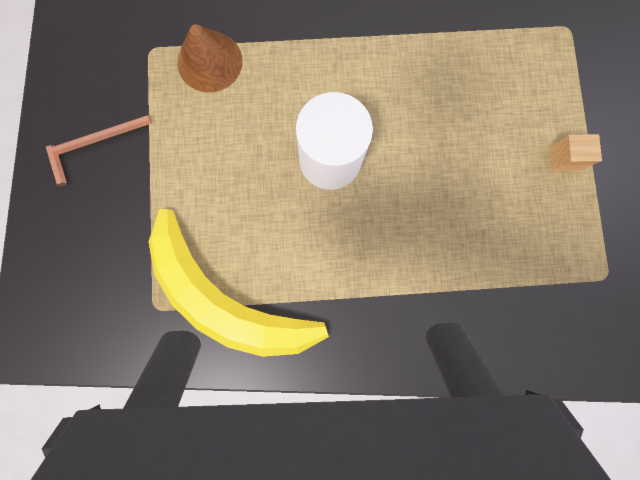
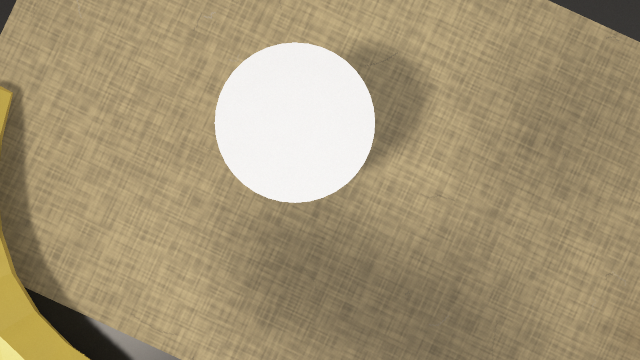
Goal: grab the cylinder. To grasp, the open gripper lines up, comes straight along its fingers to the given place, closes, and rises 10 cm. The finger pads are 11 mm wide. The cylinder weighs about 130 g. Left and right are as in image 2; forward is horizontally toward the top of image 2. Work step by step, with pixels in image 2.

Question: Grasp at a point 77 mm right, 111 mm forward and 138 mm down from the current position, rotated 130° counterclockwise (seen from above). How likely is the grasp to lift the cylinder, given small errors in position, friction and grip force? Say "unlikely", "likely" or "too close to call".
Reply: Open fingertips: [287, 4] and [334, 212]
Their height above the table: 50 mm
Way in: clear.
The fingers overlap it by 21 mm from their tips.
Width at the pads: 49 mm
Once gripped, the pads press on it about 15° from head-on.
Weight: about 130 g
Center of mass: [299, 133]
The pads can hold that.
Answer: likely
